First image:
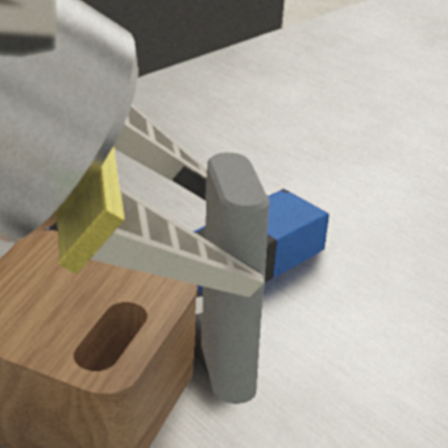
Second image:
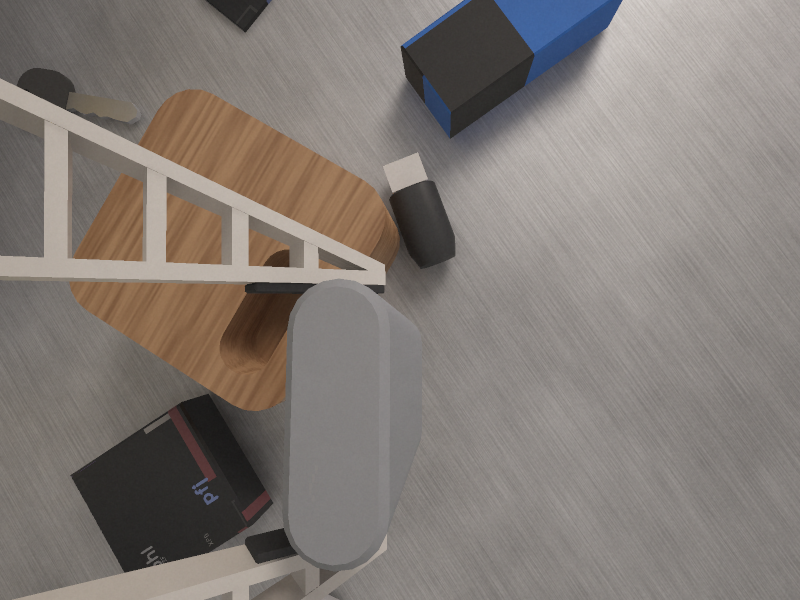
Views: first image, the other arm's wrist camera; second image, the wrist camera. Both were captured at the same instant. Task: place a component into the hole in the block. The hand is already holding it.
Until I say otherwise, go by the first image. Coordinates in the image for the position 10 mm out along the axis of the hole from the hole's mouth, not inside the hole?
[111, 312]
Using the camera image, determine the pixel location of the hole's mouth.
[111, 334]
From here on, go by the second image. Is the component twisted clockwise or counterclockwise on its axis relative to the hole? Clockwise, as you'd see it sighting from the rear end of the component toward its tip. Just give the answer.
Counterclockwise
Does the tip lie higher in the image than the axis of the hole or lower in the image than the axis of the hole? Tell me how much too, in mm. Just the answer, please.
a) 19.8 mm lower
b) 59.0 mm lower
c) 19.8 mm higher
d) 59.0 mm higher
a
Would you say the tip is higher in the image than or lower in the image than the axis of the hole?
Lower
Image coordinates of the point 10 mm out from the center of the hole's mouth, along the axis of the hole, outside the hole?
[252, 311]
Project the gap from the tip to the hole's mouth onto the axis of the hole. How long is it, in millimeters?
1.3 mm
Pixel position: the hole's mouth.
[266, 312]
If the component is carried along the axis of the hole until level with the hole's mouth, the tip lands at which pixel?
[397, 384]
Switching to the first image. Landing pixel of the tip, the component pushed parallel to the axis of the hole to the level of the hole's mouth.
[227, 371]
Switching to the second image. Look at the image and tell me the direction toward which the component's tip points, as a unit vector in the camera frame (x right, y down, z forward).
[0.10, 0.11, 0.99]
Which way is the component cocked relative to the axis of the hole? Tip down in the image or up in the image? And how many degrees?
4° down
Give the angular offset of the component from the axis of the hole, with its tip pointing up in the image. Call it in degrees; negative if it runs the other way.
-4
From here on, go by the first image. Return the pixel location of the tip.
[227, 368]
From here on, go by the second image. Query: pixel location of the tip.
[396, 385]
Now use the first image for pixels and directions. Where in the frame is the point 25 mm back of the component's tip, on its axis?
[230, 304]
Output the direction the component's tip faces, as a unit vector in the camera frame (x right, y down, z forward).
[0.03, 0.91, 0.41]
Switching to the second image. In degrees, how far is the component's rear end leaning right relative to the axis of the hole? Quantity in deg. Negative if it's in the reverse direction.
0
